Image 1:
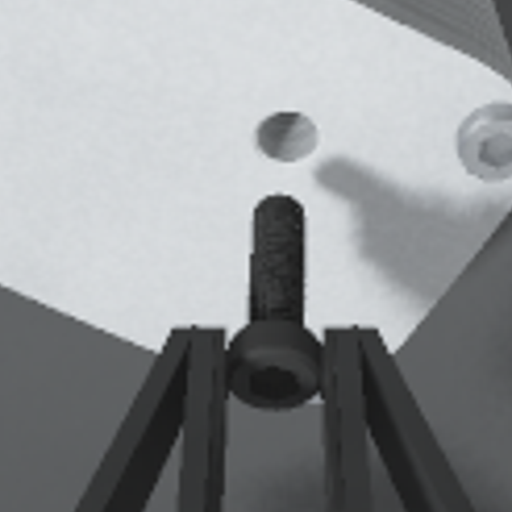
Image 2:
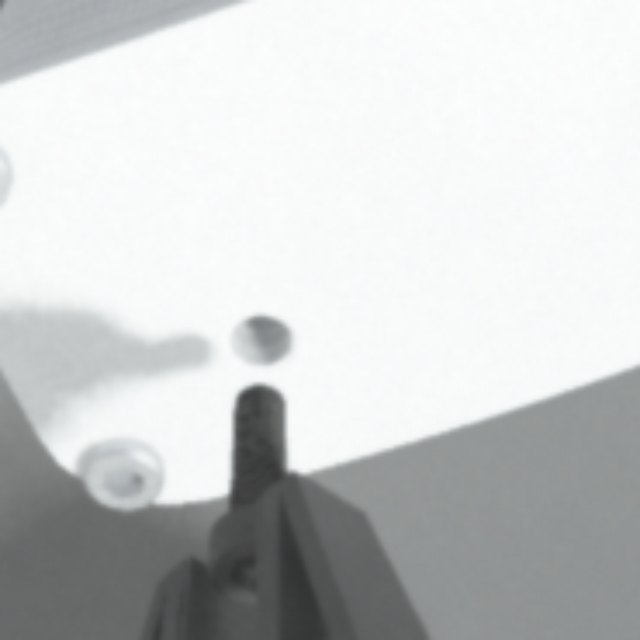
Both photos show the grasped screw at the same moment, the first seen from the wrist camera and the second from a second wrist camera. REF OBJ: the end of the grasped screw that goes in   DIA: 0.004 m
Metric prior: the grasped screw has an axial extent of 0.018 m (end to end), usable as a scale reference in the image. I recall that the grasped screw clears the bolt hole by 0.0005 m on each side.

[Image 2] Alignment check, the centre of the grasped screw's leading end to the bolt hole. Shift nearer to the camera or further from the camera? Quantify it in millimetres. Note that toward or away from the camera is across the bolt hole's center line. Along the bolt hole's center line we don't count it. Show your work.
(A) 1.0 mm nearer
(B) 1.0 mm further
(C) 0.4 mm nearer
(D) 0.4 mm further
Image 2: leading end at x=260, y=403, bolt hole at x=260, y=344
Image 1: leading end at x=279, y=213, bolt hole at x=288, y=139
Let g be the gap along the axis, d the offset away from image 2's camera, and s the offset to the right in image 2
s ≈ -0.1 mm
In image 2 it looks 4.3 mm out along the axis: 0.57 g + 0.82 d = 4.3
In image 1 it looks 5.6 mm out along the axis: 0.55 g - 0.53 d - 0.64 s = 5.6
Solving: g = 9.1 mm, d = -1.0 mm
Final answer: B
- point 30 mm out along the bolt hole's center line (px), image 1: x=292, y=399
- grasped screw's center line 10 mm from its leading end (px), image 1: x=276, y=300
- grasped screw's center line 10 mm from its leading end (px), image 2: x=258, y=490
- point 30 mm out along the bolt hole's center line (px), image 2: x=261, y=622
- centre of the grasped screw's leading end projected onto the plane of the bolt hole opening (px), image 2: x=259, y=333
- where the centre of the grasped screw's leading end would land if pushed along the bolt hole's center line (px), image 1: x=278, y=147

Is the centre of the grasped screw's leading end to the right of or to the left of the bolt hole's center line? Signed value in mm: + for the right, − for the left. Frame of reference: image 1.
-0.8

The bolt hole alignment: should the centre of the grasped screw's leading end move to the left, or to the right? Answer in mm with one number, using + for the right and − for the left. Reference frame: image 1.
+0.8
